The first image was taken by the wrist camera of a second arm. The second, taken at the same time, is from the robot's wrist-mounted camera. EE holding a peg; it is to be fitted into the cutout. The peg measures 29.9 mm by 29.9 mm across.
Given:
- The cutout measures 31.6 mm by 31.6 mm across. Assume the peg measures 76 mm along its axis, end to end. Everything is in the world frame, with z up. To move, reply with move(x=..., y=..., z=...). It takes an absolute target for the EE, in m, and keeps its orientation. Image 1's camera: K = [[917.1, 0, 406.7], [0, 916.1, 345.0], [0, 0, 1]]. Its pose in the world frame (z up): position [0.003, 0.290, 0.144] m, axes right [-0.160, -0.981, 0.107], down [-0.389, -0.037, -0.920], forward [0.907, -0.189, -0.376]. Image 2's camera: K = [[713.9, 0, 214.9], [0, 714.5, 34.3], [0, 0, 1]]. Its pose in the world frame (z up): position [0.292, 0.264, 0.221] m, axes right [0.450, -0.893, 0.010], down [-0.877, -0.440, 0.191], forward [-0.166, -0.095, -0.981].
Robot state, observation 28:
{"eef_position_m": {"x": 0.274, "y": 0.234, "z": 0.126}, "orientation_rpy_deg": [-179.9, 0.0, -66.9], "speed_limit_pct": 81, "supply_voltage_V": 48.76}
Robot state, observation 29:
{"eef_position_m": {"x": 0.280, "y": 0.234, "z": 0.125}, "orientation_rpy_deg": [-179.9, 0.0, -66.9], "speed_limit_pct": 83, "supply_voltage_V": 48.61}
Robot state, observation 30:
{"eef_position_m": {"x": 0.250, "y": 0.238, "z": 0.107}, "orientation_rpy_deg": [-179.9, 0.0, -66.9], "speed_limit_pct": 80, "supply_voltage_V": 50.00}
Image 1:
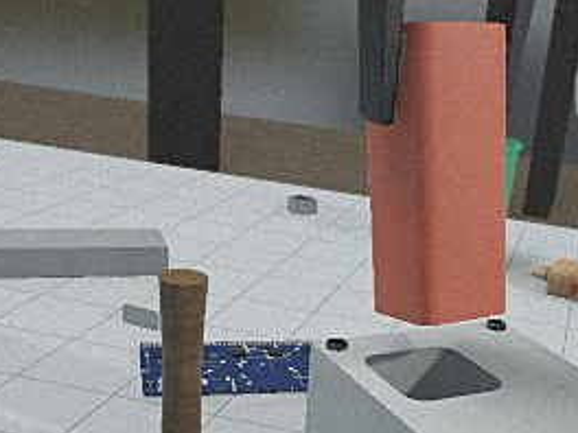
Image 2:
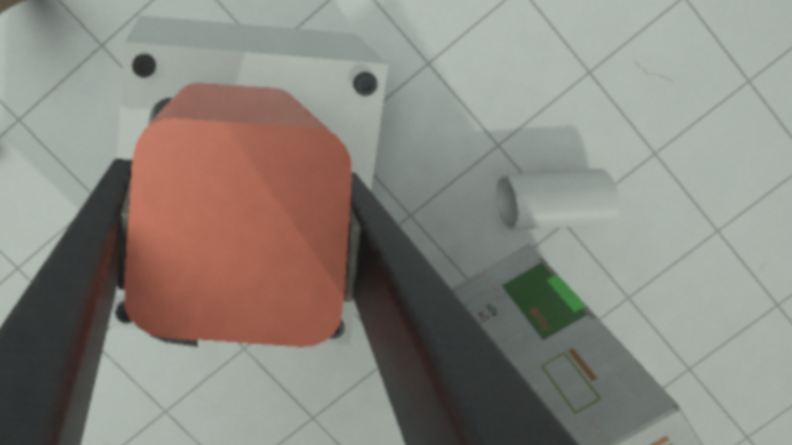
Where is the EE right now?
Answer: {"x": 0.250, "y": 0.238, "z": 0.107}

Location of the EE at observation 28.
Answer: {"x": 0.274, "y": 0.234, "z": 0.126}

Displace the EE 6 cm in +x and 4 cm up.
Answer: move(x=0.310, y=0.238, z=0.147)
